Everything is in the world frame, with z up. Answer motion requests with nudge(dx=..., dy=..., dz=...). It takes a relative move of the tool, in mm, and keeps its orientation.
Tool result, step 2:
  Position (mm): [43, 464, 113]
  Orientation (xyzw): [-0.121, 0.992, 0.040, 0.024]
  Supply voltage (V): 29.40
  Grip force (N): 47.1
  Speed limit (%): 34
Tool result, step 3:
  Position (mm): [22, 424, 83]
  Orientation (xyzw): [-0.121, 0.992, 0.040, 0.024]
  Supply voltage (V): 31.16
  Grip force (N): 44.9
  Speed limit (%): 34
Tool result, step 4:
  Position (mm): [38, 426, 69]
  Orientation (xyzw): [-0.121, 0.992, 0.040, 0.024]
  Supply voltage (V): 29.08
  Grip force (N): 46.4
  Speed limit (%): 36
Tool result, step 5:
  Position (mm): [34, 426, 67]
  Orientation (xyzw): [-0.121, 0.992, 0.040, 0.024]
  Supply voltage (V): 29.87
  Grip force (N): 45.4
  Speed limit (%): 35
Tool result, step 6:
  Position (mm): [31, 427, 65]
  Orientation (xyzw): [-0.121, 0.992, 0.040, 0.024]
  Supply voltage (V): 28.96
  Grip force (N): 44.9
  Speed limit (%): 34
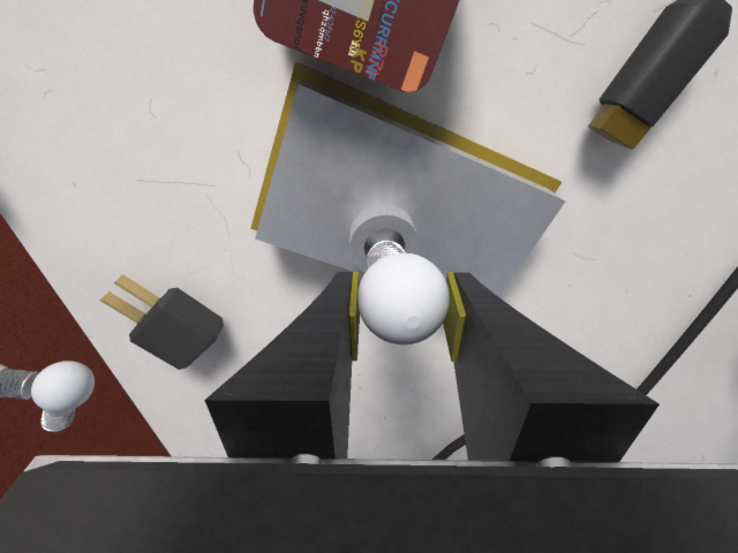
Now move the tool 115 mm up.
nudge(dx=0, dy=0, dz=115)

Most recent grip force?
44.9 N
